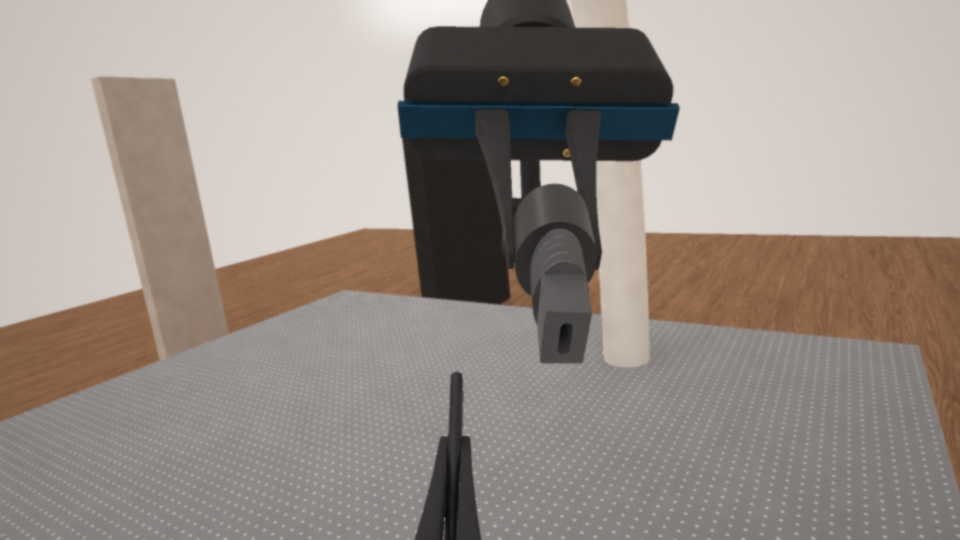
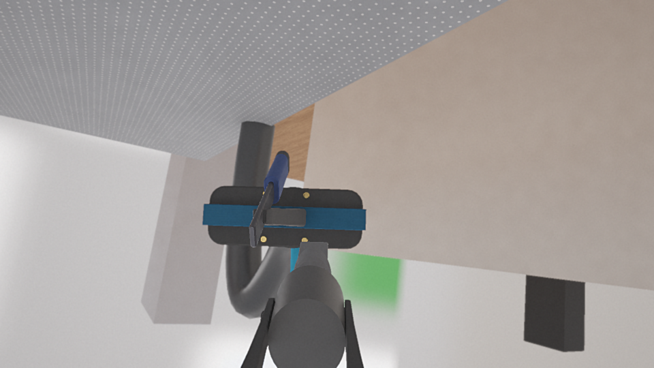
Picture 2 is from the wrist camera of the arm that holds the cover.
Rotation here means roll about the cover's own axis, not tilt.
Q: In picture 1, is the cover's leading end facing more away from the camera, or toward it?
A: toward
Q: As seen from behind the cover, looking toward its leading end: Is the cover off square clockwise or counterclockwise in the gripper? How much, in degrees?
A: 0°
